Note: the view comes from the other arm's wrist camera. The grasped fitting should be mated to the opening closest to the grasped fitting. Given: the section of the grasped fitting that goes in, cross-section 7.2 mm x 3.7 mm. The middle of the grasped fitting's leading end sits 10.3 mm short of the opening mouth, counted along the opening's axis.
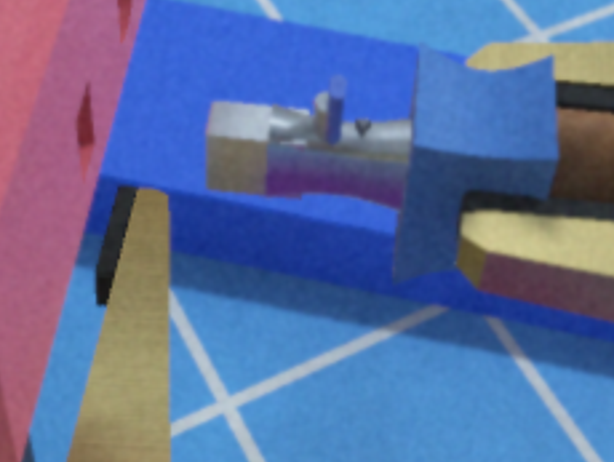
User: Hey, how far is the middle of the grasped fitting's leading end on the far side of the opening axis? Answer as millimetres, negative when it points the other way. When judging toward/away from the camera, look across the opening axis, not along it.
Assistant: 0

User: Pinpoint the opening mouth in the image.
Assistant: (85, 133)

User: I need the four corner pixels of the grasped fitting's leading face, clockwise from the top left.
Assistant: (211, 100), (212, 156), (205, 190), (204, 134)

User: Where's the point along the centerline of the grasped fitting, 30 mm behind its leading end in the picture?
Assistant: (564, 182)

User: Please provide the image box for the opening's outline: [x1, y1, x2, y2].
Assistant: [75, 78, 94, 186]

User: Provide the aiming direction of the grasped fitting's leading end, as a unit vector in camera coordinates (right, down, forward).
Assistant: [-0.99, -0.10, -0.02]

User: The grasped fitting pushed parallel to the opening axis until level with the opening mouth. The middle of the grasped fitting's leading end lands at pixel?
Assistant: (85, 133)

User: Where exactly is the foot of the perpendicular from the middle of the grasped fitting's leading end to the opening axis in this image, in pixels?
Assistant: (208, 145)

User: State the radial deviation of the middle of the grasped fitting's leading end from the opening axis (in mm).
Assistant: 0 mm
